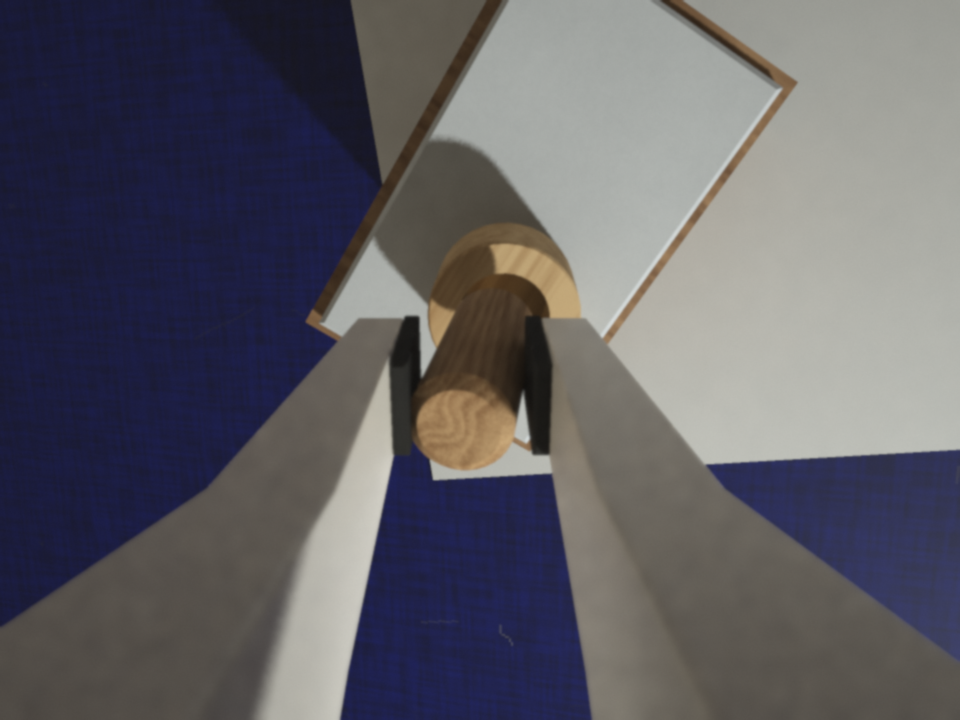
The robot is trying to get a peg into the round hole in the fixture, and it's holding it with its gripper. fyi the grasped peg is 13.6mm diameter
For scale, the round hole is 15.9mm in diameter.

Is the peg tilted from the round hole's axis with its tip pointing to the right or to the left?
right
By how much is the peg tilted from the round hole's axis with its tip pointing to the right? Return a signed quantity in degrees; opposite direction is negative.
+5.2
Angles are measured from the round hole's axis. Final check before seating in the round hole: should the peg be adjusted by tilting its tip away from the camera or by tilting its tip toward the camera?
It should be adjusted by tilting its tip 2.7° away from the camera.
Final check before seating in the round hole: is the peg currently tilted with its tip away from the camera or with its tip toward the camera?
It is tilted with its tip 2.7° toward the camera.
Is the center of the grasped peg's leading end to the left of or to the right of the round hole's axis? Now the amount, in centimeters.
0.16 cm left
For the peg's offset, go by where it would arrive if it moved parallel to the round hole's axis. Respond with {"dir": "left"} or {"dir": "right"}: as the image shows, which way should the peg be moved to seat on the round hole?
{"dir": "right"}
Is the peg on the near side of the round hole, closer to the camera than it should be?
Yes
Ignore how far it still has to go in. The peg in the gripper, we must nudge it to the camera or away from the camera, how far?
Away from the camera, 0.8 mm.
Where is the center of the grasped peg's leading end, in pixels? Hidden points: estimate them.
(494, 324)
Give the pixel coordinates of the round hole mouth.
(504, 317)
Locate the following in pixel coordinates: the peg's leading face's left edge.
(463, 321)
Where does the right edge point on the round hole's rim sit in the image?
(549, 320)
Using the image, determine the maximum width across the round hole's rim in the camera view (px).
92
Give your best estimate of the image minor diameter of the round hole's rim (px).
87
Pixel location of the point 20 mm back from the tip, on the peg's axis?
(477, 373)
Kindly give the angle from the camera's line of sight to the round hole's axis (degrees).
17.5
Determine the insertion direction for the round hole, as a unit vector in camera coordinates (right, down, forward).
[0.04, -0.35, 0.94]
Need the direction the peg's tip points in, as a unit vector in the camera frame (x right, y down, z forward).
[0.14, -0.39, 0.91]
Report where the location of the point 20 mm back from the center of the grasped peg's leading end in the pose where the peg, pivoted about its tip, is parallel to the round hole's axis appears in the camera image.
(490, 368)
